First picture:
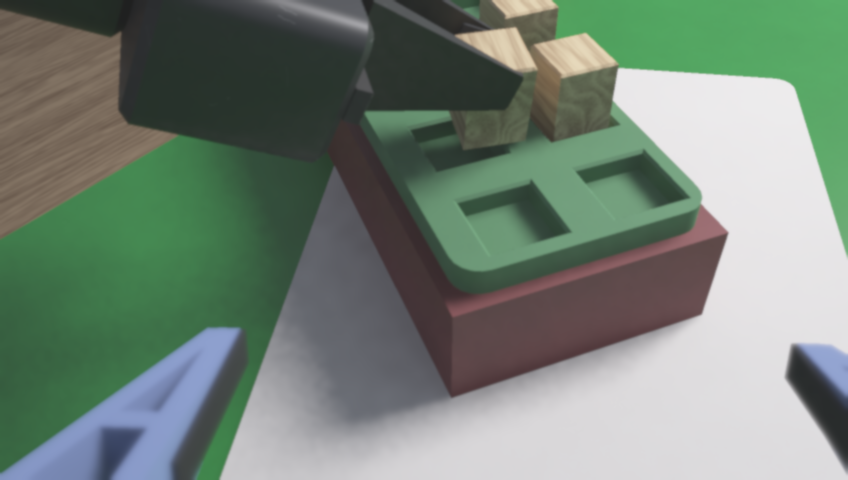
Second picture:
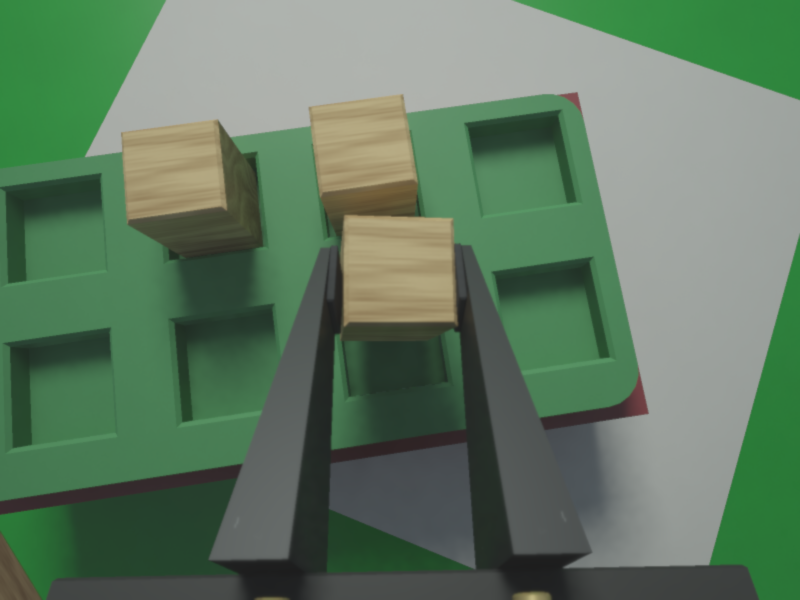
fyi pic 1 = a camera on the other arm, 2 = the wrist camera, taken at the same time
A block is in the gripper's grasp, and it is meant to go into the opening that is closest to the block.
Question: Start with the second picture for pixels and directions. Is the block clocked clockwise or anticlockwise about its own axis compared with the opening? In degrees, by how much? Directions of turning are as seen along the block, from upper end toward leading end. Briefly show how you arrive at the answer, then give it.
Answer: Across its leading end, its midline runs from (343, 298) to (422, 298)
Matched to the opening, that would run from (343, 303) to (421, 293)
So it's rolled about 8° clockwise
So: Clockwise, 8 degrees
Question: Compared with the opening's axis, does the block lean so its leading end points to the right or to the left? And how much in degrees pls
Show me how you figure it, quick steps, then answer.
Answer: Leading end at (383, 298)
30 mm back along its center line: (397, 276)
If it were straight, that would be at (379, 278)
The difference has a component of 17.4 px to the right
At about 4.23 px/mm, that's 17.4 / 4.23 = 4.1 mm
Its upper end leans asin(4.1 / 30) = 8° that way, so its leading end points to the left
So: Left, 8 degrees
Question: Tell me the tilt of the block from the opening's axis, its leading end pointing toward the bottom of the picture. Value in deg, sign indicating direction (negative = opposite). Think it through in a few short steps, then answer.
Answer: Leading end at (383, 298)
30 mm back along its center line: (397, 276)
If it were straight, that would be at (379, 278)
The difference has a component of 1.9 px toward the top of the picture
At about 4.15 px/mm, that's 1.9 / 4.15 = 0.5 mm
Its upper end leans asin(0.5 / 30) = 1° that way, so its leading end points toward the bottom of the picture
So: 1
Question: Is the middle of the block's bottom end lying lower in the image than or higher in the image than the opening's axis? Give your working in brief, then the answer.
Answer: Leading end at (383, 298), opening at (391, 339)
Gap along the axis ≈ 3.3 mm
Pushed straight in, it lands at (383, 300)
Its miss has a component of 39.6 px toward the top of the picture
Scale that way ≈ 3.32 px/mm
Offset = 39.6 / 3.32 = 11.9 mm
So: Higher
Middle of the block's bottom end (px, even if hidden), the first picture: (485, 125)
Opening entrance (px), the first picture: (457, 139)
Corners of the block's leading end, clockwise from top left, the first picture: (449, 109), (504, 102), (521, 141), (464, 149)
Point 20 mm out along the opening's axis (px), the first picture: (458, 97)
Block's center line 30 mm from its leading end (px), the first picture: (492, 65)
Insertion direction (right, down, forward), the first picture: [0.01, 0.72, 0.69]
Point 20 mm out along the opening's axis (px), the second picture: (390, 333)
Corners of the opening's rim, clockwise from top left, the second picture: (335, 298), (432, 284), (448, 382), (348, 397)
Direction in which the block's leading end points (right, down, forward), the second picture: [-0.14, 0.17, 0.98]
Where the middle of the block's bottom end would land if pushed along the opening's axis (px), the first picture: (484, 131)
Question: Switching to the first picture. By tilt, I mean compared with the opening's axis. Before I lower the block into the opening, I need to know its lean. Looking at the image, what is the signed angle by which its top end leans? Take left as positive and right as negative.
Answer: -3°
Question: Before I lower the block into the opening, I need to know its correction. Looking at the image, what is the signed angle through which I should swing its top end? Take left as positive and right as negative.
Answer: 3°
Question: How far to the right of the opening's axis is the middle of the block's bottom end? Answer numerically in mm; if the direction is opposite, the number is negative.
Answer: 10.8
